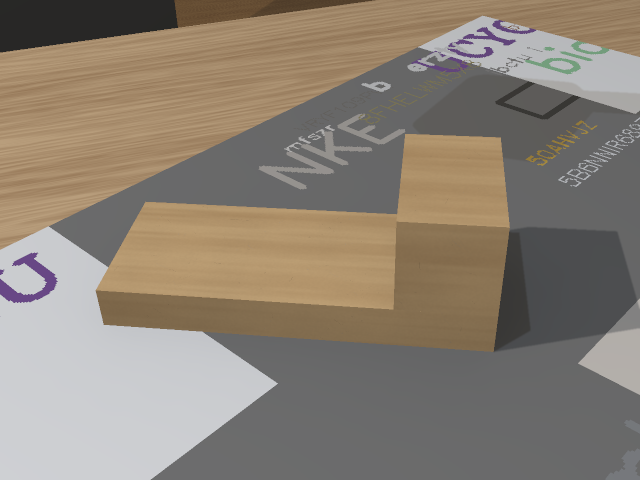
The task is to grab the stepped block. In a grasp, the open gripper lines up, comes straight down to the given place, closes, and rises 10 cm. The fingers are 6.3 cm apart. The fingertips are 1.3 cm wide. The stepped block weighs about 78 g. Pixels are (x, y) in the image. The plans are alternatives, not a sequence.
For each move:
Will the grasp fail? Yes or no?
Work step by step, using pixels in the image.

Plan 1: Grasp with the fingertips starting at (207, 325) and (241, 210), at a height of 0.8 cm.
Way in: clear.
The fingers overlap it by 0.6 cm from their tips.
Width at the pads: 5.0 cm
Once gripped, the pads press on it head-on.
Weight: about 78 g
Center of mass: (353, 253), 4.3 cm horizontally from the middle of where it's gripped
The pads can hold that.
Answer: No

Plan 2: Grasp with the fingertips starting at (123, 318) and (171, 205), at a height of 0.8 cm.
Way in: clear.
The fingers overlap it by 0.6 cm from their tips.
Width at the pads: 5.0 cm
Once gripped, the pads press on it head-on.
Weight: about 78 g
Center of mass: (353, 253), 6.8 cm horizontally from the middle of where it's gripped
The pads can hold that.
Answer: No

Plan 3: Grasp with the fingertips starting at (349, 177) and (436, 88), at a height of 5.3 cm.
Way in: clear.
Between the pads: nothing. They close 0.8 cm short of it.
Answer: Yes

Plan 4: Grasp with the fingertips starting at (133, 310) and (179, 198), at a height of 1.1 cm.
Way in: clear.
The fingers overlap it by 0.3 cm from their tips.
Width at the pads: 5.0 cm
Once gripped, the pads press on it head-on.
Weight: about 78 g
Center of mass: (353, 253), 6.5 cm horizontally from the middle of where it's gripped
The pads can hold that.
Answer: No

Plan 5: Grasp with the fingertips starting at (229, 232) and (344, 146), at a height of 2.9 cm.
Way in: clear.
Between the pads: nothing. They close 1.5 cm short of it.
Answer: Yes

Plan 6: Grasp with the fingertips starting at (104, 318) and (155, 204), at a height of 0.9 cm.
Way in: clear.
The fingers overlap it by 0.5 cm from their tips.
Width at the pads: 5.0 cm
Once gripped, the pads press on it head-on.
Weight: about 78 g
Center of mass: (353, 253), 7.4 cm horizontally from the middle of where it's gripped
The pads can hold that.
Answer: No
